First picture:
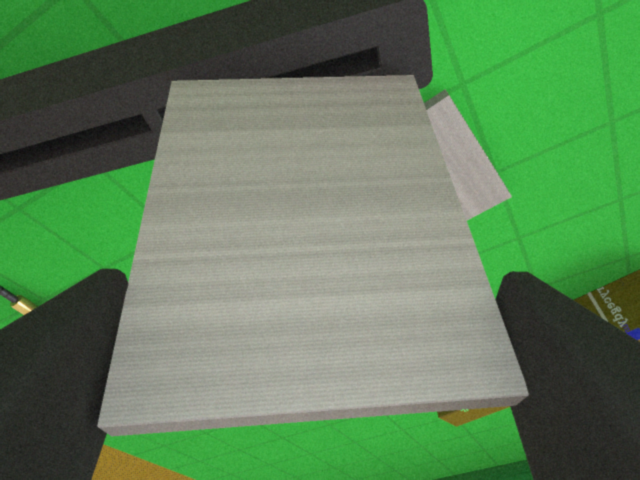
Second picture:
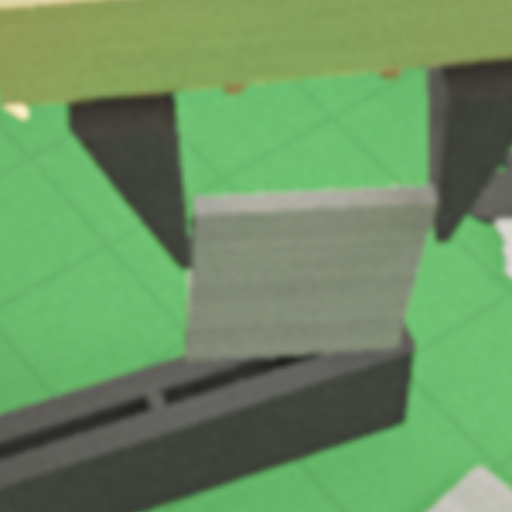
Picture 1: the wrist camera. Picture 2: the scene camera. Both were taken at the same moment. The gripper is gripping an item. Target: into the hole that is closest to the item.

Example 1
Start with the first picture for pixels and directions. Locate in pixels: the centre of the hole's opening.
(265, 89)
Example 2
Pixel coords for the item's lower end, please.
(295, 86)
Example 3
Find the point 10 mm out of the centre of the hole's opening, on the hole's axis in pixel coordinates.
(263, 109)
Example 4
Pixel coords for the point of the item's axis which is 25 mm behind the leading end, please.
(300, 156)
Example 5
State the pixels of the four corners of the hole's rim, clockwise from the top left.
(155, 110), (376, 47), (380, 68), (166, 127)
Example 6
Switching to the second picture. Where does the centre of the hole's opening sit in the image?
(264, 364)
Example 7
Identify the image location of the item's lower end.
(291, 347)
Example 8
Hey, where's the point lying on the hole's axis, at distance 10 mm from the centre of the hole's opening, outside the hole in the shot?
(264, 343)
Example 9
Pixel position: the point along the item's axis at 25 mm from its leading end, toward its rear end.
(298, 303)
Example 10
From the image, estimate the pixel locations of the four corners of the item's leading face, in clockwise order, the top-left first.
(184, 345), (395, 332), (397, 348), (185, 361)
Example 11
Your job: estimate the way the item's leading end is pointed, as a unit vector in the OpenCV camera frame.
[-0.07, 0.50, 0.86]
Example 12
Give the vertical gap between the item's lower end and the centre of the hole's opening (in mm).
3.5
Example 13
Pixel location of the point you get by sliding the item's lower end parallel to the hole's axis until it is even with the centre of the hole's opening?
(291, 354)
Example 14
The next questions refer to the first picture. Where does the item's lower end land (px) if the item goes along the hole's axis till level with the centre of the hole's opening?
(295, 80)
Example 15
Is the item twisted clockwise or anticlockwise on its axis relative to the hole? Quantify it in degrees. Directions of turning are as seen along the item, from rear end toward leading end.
16° clockwise
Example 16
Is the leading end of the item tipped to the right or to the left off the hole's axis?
left
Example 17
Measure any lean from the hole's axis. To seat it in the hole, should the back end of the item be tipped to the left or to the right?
left
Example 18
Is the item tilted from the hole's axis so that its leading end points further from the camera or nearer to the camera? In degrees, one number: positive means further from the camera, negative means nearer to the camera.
-8
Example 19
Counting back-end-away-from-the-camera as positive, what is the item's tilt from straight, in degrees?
8 degrees
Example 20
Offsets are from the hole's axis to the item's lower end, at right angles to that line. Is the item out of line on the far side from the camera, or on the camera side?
On the camera side, 3.2 mm.
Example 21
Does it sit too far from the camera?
No.
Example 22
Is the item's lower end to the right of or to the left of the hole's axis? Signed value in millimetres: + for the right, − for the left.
7.3
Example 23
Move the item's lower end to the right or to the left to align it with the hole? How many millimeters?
7.3 mm left
